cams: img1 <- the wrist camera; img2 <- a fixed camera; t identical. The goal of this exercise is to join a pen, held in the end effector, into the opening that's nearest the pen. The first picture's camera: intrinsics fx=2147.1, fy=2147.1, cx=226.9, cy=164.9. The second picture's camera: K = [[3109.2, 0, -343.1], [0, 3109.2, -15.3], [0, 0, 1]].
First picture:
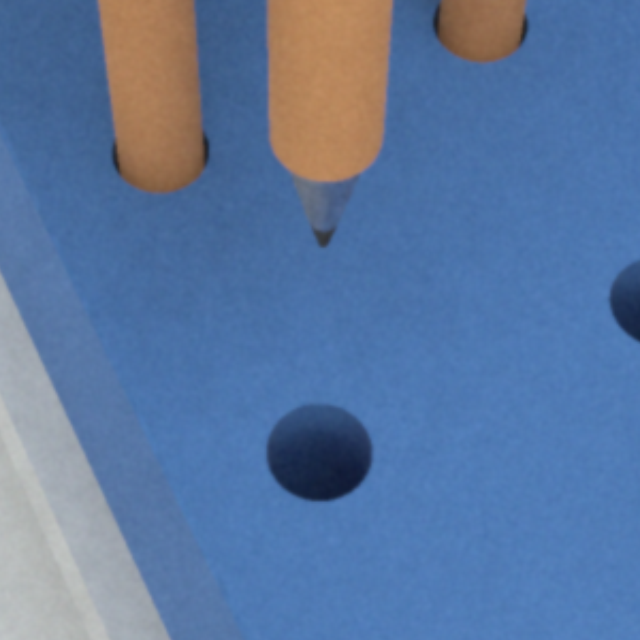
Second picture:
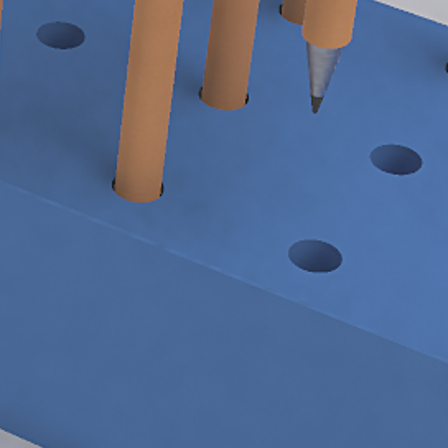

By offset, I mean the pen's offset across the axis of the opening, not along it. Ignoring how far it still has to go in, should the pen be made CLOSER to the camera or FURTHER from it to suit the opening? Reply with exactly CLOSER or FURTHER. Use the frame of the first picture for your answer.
CLOSER
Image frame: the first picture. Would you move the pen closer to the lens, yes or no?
Yes
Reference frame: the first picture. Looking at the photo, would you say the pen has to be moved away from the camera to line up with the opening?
No
